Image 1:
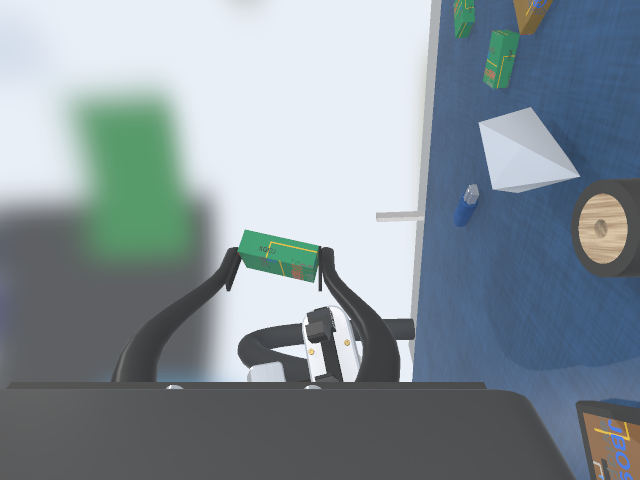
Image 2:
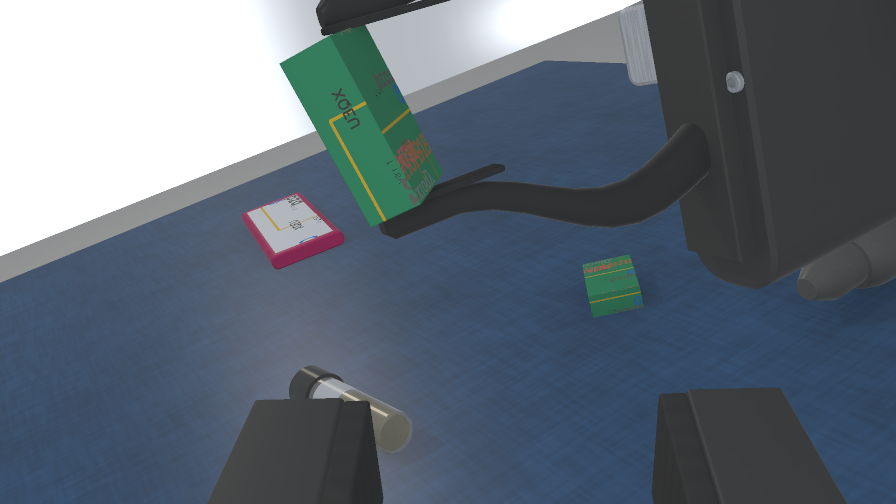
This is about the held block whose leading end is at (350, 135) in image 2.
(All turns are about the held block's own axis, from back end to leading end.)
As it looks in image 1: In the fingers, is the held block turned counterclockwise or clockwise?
clockwise

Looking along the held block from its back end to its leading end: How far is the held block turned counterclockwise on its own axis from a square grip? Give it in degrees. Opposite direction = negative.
-13

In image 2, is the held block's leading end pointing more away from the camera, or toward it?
toward

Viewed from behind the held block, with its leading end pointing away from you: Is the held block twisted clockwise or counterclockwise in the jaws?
clockwise
